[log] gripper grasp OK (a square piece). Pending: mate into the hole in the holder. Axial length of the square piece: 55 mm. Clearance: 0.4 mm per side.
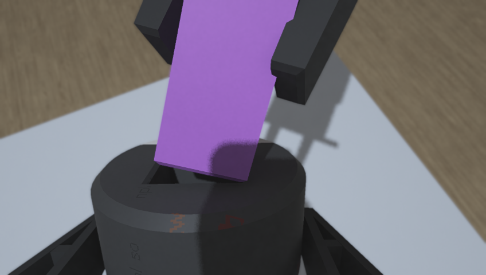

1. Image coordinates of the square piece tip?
x=204, y=158
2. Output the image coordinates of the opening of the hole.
x=198, y=163
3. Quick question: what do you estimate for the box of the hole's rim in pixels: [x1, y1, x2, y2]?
[146, 148, 238, 182]
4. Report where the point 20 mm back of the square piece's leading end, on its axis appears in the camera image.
x=222, y=80
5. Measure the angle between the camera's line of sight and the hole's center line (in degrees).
67°
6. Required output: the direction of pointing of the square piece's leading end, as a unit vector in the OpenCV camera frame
[-0.25, 0.93, 0.26]
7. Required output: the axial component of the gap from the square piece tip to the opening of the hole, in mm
2.9 mm
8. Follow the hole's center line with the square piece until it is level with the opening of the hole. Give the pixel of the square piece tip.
x=204, y=169
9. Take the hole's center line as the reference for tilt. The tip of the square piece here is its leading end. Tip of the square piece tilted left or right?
Left
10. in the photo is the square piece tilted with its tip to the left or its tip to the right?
left
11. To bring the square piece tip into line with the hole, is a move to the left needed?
Yes
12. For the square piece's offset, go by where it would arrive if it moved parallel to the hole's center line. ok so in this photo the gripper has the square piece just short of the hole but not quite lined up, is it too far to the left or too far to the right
too far to the right
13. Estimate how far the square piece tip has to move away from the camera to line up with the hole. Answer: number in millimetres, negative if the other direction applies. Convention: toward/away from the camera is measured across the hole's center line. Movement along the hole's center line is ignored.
4.3
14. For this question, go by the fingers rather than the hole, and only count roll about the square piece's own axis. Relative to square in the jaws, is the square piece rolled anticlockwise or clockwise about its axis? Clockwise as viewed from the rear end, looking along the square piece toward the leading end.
Anticlockwise
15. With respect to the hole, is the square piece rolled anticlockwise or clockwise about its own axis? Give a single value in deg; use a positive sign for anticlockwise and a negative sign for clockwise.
1
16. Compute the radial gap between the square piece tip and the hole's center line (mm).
4.5 mm
